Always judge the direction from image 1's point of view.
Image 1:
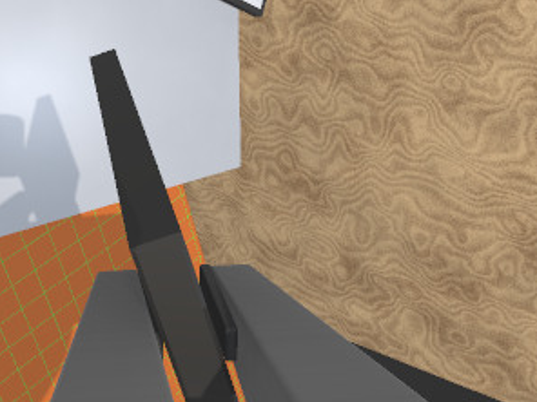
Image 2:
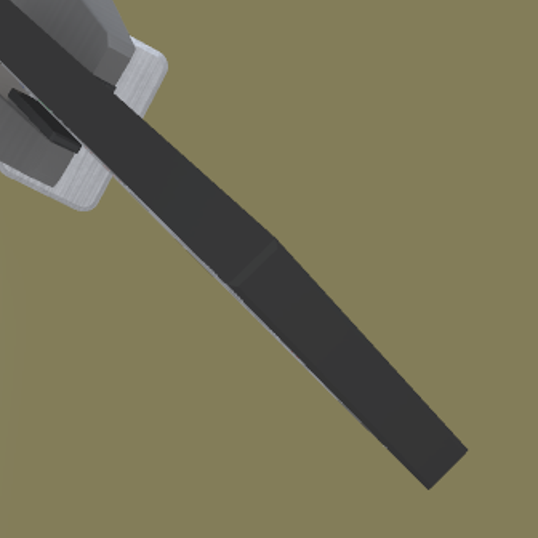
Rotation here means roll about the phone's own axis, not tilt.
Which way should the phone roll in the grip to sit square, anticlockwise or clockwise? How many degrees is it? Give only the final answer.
Clockwise, 17°

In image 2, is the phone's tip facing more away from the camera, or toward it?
Toward
